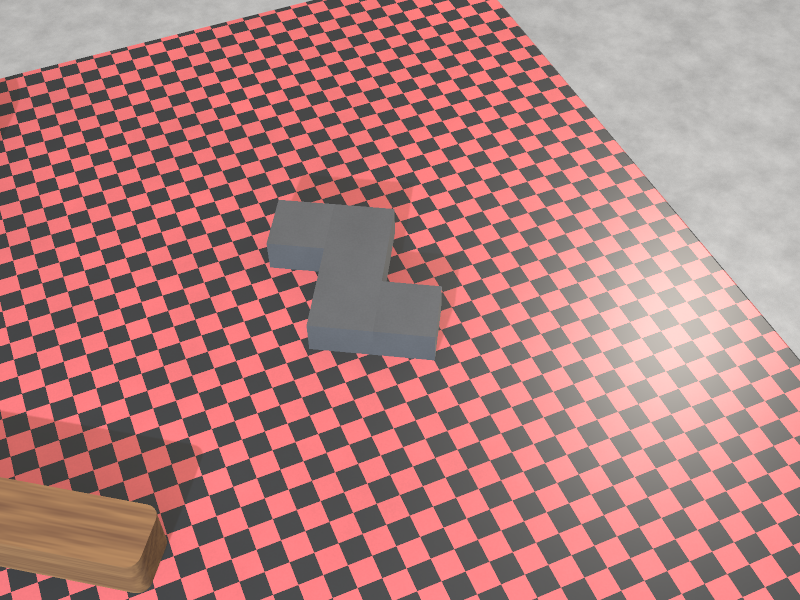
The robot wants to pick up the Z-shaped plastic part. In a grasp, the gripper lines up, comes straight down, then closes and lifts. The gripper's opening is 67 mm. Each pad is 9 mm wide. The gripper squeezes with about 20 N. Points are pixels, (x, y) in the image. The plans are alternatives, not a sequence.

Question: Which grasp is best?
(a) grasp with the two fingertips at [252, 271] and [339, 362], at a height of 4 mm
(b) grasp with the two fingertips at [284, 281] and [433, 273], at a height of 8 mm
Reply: (b)
